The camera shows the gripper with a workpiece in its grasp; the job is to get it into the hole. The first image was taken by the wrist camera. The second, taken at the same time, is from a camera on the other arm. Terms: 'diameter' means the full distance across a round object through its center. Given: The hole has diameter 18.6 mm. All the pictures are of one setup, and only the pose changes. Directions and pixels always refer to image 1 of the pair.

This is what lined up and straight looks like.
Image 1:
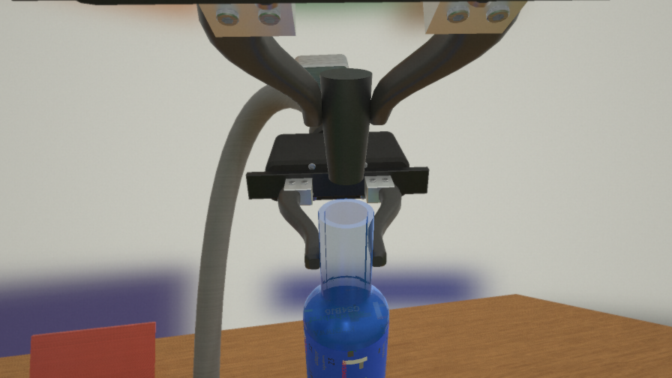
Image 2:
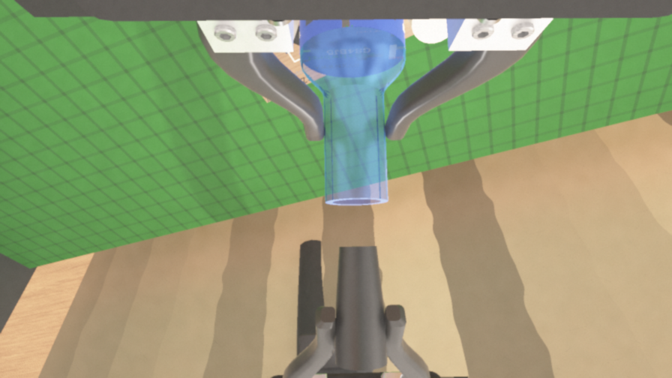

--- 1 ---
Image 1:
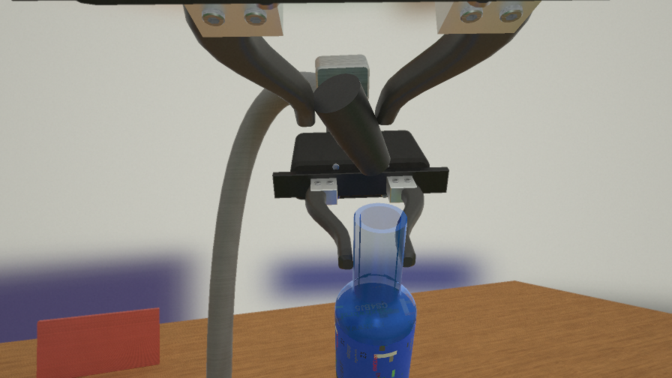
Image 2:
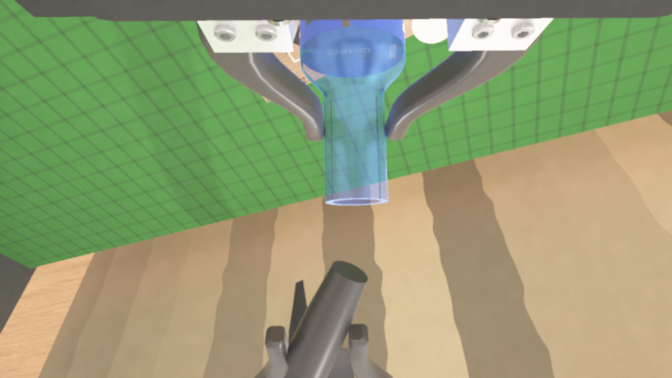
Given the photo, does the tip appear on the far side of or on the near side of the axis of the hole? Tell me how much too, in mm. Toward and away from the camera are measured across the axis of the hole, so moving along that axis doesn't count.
Far side, 3 mm

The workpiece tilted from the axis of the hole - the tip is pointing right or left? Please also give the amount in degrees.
Right, 20.4 deg
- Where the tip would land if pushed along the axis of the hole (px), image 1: (372, 212)

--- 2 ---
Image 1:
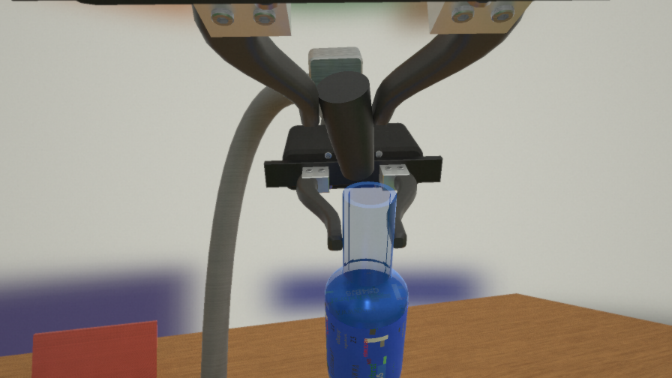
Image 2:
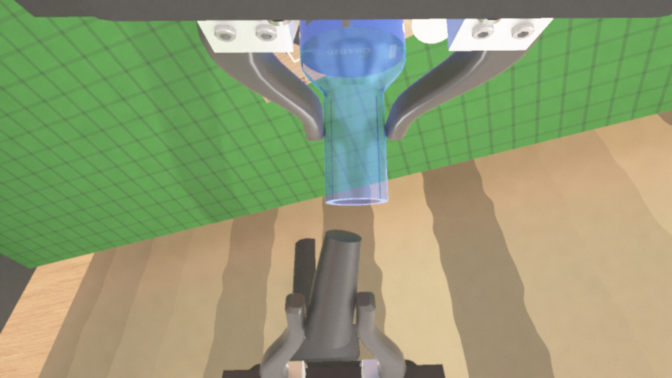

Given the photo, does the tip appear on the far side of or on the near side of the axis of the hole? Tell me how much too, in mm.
Near side, 1 mm

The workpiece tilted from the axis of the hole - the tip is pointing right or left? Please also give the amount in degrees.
Right, 7.6 deg
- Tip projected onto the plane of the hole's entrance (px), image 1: (357, 194)

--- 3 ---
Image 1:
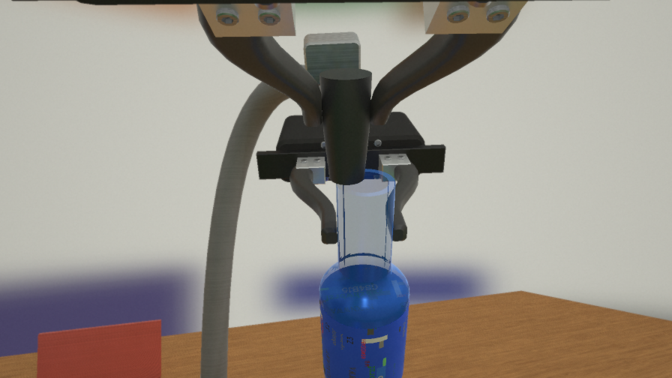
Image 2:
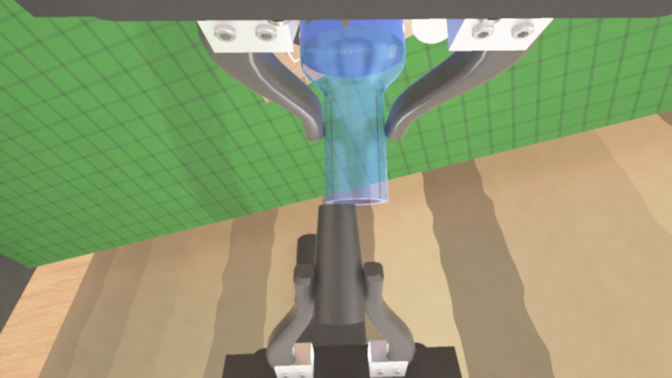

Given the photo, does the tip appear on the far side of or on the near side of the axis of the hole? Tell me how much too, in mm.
Far side, 1 mm

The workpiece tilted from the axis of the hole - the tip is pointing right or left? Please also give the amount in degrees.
0.0 deg
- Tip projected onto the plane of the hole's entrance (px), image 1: (346, 180)

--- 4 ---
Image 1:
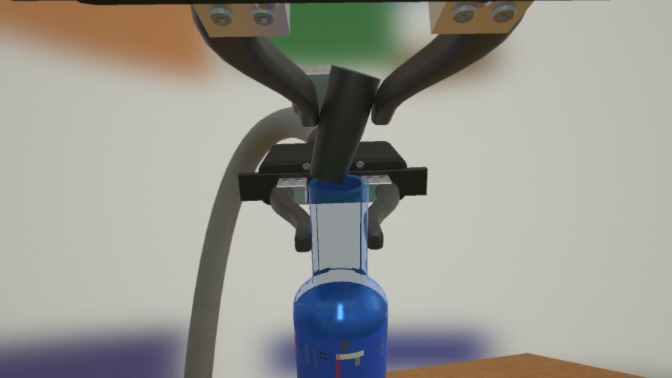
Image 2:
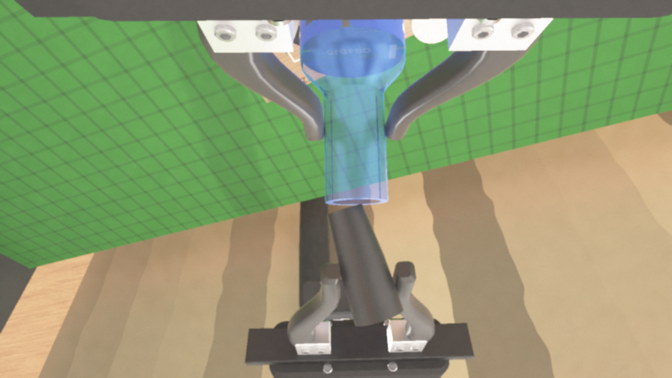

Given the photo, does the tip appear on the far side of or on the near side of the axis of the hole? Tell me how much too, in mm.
Near side, 1 mm

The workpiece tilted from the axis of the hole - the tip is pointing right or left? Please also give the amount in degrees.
Left, 16.5 deg
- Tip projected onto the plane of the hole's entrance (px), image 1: (327, 183)

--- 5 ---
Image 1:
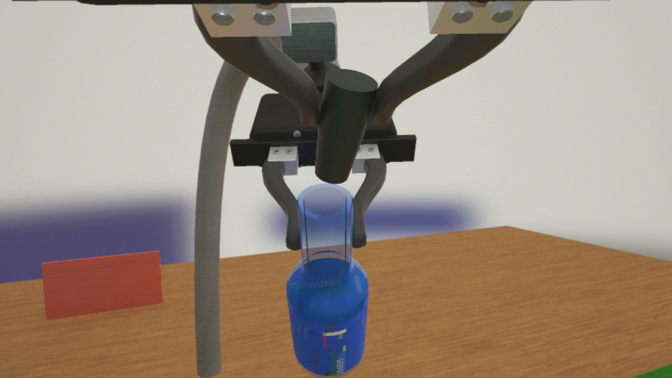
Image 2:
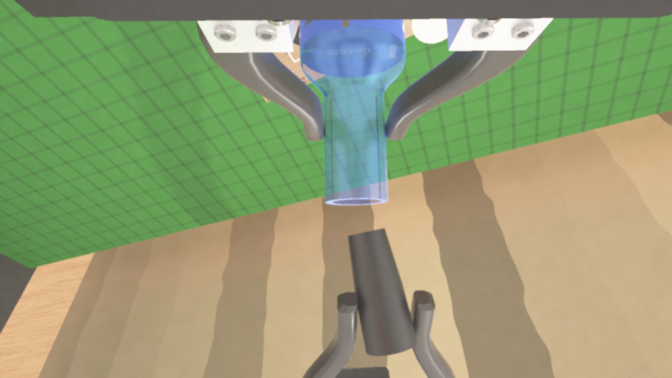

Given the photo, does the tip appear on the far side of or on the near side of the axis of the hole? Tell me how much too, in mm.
Far side, 3 mm

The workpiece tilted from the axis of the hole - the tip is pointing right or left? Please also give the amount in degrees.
Left, 10.8 deg
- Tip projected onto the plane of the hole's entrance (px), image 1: (331, 195)
